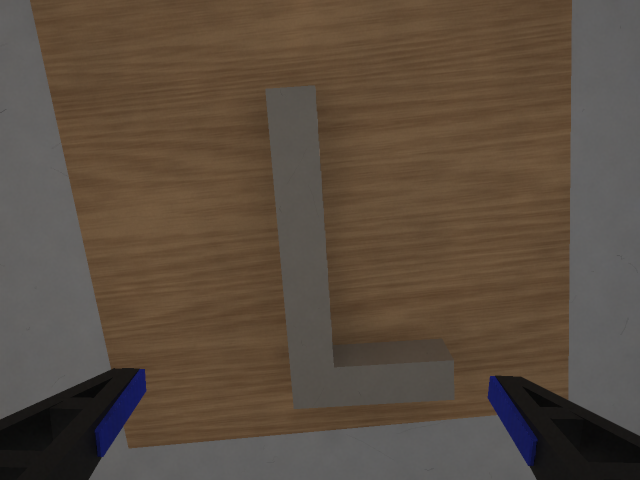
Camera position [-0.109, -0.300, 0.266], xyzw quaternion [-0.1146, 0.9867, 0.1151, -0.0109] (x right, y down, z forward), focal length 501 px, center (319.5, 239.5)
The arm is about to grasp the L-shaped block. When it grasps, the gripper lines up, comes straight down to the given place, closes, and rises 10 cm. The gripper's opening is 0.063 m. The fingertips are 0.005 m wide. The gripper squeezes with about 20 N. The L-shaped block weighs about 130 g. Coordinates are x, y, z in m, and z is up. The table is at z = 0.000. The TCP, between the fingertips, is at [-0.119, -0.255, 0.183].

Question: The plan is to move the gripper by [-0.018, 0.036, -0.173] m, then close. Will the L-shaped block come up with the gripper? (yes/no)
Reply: yes

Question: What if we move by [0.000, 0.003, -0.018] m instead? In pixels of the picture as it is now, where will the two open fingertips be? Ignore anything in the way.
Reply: [172, 351] and [457, 356]

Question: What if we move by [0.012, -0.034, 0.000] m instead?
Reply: [108, 183] and [485, 191]

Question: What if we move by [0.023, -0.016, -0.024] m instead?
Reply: [92, 238] and [377, 244]
